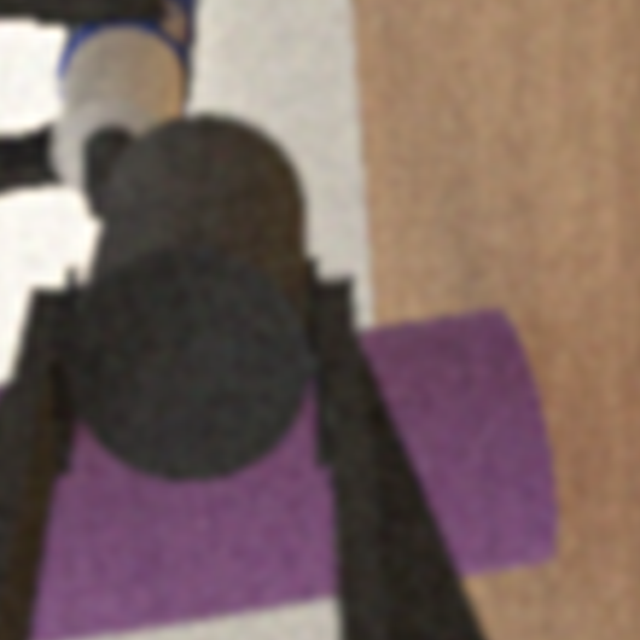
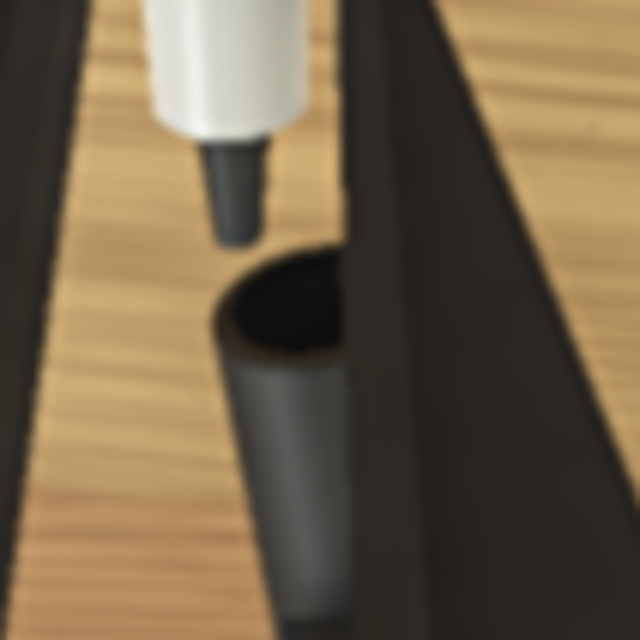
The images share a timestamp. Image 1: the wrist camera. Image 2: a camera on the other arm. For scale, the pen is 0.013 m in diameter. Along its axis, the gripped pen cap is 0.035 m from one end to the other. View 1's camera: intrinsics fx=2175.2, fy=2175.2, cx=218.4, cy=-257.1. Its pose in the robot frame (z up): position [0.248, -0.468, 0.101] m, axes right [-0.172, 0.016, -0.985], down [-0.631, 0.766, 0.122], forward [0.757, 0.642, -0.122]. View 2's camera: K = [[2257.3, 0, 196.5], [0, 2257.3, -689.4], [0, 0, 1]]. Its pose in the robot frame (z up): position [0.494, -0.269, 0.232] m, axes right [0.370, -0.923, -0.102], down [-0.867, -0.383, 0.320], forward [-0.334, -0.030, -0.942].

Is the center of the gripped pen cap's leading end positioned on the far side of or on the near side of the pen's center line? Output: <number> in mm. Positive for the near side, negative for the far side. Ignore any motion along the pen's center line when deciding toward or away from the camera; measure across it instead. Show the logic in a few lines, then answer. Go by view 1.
View 1: leading end at (206, 208), pen at (104, 205)
View 2: leading end at (315, 301), pen at (238, 236)
Let g be the gap along the axis, d the offset away from view 1's camera, and s the offset to the right in view 1
s ≈ 9.3 mm
In view 1 it looks -1.0 mm out along the axis: 0.45 g + 0.89 d - 0.04 s = -1.0
In view 2 it looks 5.2 mm out along the axis: 0.86 g + 0.04 d - 0.51 s = 5.2
Solving: g = 11.9 mm, d = -6.7 mm
Answer: 6.7
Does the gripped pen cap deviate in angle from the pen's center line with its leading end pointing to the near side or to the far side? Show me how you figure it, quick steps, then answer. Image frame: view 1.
If it were straight, the gripped pen cap would be seen about 27° from end-on
It's seen about 19° from end-on
Its tail end leans 27 - 19 = 8° to the near side, so its leading end points to the far side
Answer: Far side
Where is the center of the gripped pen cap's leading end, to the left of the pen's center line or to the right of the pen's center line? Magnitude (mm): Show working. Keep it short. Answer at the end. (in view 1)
Leading end at (206, 208), pen at (104, 205)
Gap along the axis ≈ 11.9 mm
Pushed straight on, it lands at (210, 150)
Its miss has a component of 99.1 px right
Scale that way ≈ 10.7 px/mm
Offset = 99.1 / 10.7 = 9.3 mm
Answer: 9.3 mm right
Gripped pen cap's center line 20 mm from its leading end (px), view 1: (196, 292)
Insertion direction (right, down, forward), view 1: [0.02, -0.25, 0.97]
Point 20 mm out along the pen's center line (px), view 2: (251, 475)
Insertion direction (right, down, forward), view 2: [-0.05, -0.99, -0.15]
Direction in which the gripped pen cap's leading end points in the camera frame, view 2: [-0.19, -0.97, -0.13]
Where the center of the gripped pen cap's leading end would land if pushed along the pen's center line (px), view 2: (309, 165)
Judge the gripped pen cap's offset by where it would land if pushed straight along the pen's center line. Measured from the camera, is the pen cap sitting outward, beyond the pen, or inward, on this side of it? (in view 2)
Outward
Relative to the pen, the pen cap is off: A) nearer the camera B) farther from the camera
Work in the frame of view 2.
B
